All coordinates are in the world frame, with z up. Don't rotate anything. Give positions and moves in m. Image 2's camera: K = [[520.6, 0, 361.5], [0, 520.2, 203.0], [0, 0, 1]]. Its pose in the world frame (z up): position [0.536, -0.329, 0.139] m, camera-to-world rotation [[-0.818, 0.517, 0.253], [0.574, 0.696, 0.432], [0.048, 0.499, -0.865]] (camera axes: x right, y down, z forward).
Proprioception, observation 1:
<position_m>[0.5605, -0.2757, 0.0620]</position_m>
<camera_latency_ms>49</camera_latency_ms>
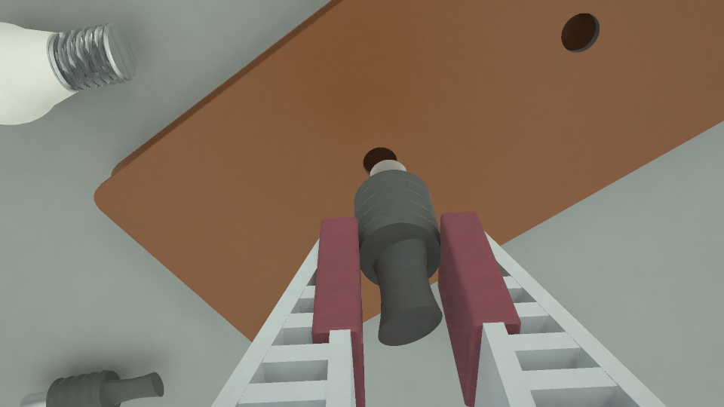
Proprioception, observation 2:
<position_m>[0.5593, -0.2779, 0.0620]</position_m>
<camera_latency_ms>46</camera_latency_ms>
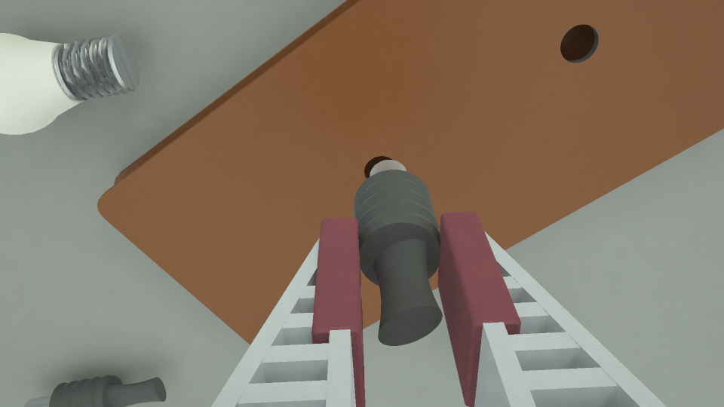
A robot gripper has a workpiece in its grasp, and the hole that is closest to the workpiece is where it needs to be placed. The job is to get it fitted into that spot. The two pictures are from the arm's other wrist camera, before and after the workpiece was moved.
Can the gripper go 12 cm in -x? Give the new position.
[0.4393, -0.2779, 0.0620]
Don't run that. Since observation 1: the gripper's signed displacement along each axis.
[-0.0012, -0.0022, 0.0000]
